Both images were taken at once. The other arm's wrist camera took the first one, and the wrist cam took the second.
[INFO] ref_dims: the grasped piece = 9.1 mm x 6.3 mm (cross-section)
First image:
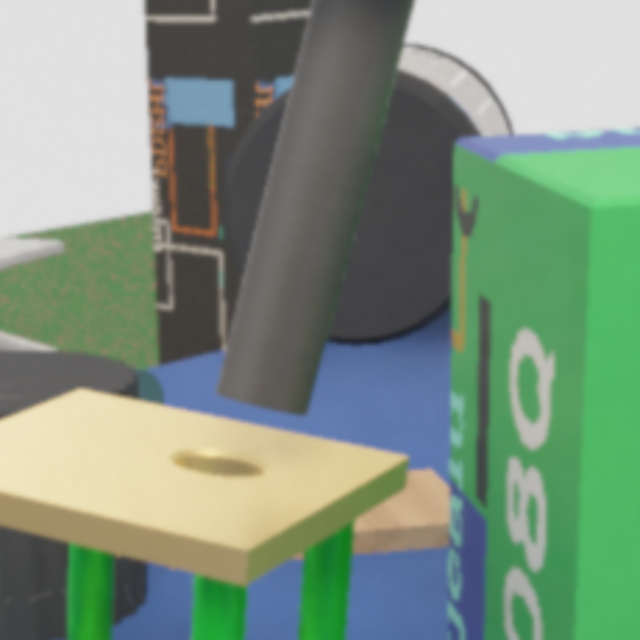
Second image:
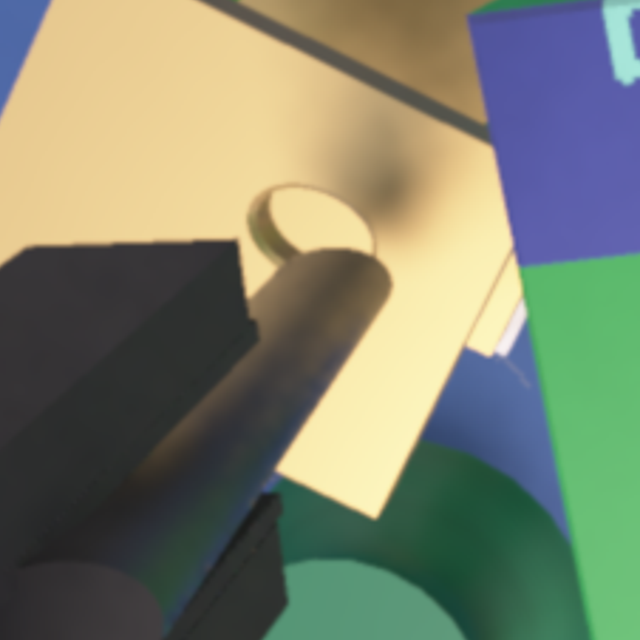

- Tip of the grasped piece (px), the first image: [261, 404]
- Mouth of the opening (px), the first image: [219, 462]
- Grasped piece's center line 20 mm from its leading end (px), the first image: [314, 195]
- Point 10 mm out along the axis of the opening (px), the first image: [224, 363]
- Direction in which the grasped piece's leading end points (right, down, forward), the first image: [-0.23, 0.94, 0.27]
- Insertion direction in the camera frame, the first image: [-0.03, 0.91, 0.42]
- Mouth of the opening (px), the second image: [312, 235]
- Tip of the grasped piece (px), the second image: [330, 288]
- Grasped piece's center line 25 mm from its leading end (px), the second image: [261, 373]
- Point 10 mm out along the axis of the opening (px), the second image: [261, 284]
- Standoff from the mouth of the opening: 6.6 mm
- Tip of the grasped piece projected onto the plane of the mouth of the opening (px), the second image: [361, 256]
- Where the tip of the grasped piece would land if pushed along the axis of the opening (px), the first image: [257, 470]

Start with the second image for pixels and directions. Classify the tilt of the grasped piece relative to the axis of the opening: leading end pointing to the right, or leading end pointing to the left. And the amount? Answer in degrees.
11° left

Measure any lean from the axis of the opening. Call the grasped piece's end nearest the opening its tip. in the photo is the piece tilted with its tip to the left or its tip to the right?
left

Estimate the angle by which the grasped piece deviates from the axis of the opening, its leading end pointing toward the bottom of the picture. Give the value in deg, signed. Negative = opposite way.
9

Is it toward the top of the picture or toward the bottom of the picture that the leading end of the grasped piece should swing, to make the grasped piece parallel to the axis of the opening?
Up

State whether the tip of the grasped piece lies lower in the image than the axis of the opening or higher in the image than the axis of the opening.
Lower

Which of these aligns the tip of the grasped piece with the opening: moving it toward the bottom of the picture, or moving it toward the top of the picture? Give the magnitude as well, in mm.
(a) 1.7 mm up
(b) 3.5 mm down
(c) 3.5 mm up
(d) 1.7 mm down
a

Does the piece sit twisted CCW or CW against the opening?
It sits twisted 30° CCW.

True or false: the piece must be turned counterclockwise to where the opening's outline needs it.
False
